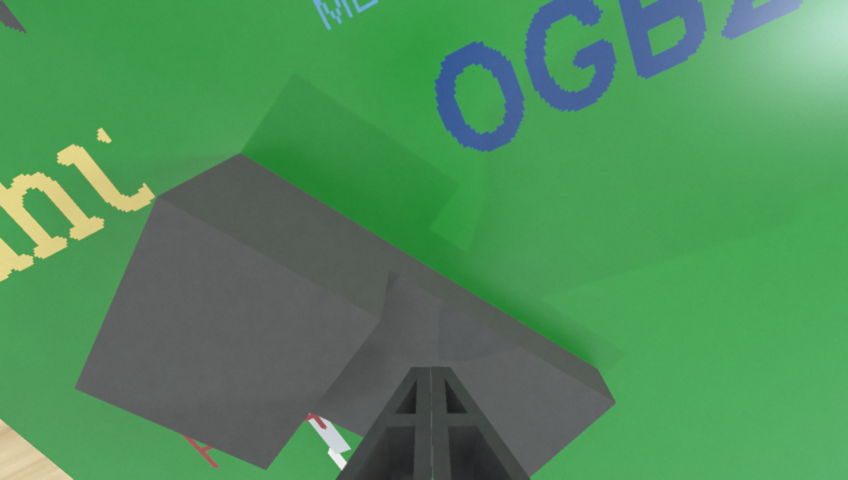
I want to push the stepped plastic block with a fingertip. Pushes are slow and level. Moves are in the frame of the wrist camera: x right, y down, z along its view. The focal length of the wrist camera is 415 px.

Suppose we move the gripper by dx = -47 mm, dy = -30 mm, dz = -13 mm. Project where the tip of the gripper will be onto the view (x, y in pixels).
[234, 285]

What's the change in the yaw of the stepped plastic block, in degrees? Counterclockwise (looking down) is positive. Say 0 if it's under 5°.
25
